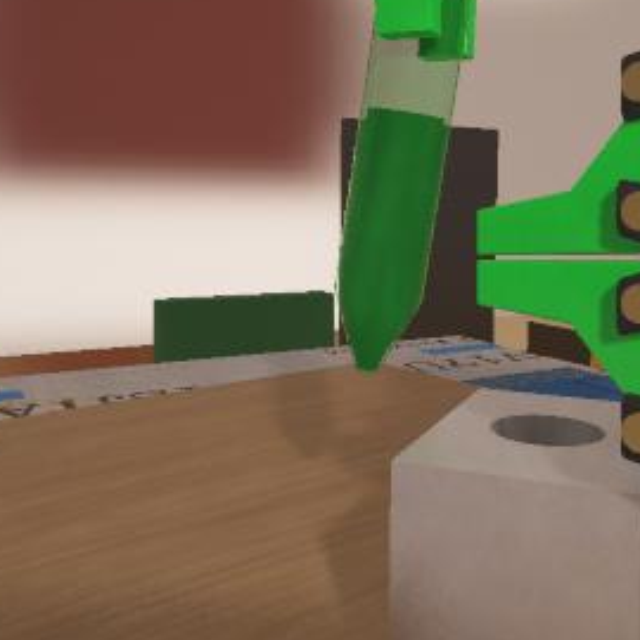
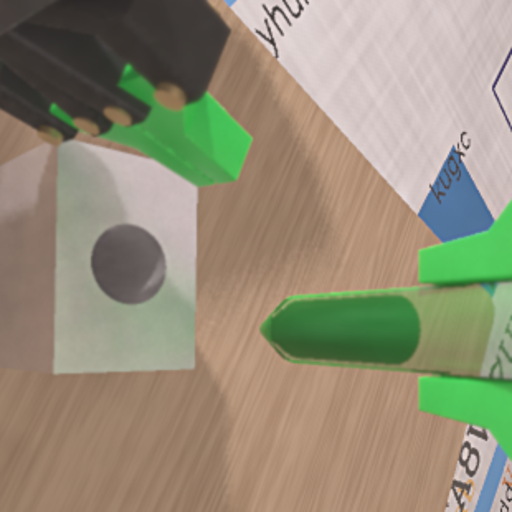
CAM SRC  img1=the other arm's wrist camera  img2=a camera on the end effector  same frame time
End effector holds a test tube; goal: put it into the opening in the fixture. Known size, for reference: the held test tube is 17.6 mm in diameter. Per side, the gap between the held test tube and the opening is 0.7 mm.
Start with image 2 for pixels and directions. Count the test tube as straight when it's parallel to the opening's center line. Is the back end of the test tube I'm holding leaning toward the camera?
Yes.
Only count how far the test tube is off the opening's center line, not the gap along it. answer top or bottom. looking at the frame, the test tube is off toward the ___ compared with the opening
bottom
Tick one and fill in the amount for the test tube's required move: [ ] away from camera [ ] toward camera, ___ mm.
Toward camera, 36.9 mm
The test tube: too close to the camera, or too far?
Too far
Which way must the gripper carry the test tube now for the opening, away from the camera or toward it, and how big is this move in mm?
Toward the camera, 36.9 mm.
